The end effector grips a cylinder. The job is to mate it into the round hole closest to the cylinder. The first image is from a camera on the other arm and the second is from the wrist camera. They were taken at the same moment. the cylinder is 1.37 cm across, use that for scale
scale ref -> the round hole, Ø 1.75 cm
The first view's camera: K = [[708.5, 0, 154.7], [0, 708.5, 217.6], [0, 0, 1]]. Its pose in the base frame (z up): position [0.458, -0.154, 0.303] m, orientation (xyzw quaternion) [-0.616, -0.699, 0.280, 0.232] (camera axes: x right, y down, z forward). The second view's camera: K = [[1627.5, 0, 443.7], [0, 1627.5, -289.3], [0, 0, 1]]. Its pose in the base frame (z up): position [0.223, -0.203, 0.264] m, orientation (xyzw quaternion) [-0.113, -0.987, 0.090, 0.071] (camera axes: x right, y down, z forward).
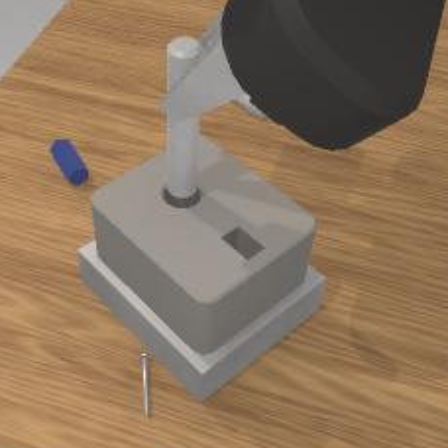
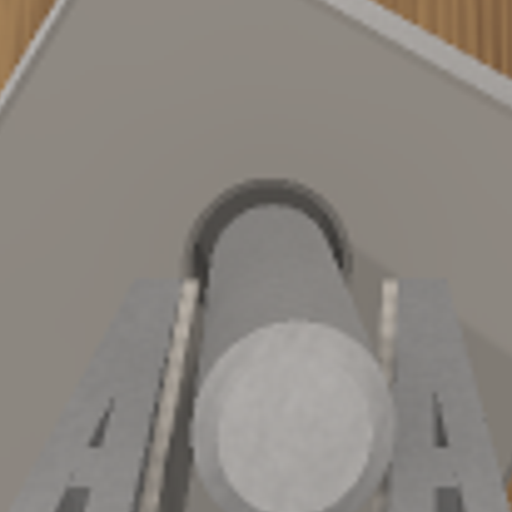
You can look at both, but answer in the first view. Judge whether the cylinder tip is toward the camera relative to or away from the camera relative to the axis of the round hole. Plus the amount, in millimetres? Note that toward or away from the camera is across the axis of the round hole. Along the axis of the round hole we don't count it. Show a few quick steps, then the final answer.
Tip at (182, 190), round hole at (182, 193)
Gap along the axis ≈ 1.7 mm
Pushed straight in, it lands at (182, 192)
Its miss has a component of 0.6 px away from the camera
Scale that way ≈ 1.52 px/mm
Offset = 0.6 / 1.52 = 0.4 mm
So: Away, 0.4 mm
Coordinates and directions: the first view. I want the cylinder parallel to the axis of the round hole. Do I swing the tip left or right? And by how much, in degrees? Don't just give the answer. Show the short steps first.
Tip at (182, 190)
50 mm back along its center line: (183, 104)
If it were straight, that would be at (183, 104)
The difference has a component of 0.5 px right
At about 2.41 px/mm, that's 0.5 / 2.41 = 0.2 mm
Its back end leans asin(0.2 / 50) = 0° that way
So: 0°
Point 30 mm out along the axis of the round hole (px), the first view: (182, 145)
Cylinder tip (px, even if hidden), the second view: (271, 265)
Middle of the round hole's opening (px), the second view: (267, 265)
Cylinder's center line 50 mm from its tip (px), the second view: (283, 349)
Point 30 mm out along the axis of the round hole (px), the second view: (272, 308)
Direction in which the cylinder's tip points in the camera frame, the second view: [-0.12, 0.19, 0.97]
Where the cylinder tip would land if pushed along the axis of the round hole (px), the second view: (270, 263)
